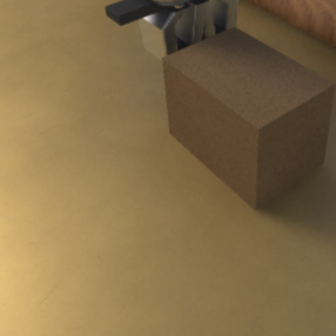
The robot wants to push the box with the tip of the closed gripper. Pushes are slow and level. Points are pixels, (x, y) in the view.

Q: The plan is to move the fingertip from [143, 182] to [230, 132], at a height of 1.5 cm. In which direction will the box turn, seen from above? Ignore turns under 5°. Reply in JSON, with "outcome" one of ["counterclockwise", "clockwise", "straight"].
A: {"outcome": "straight"}
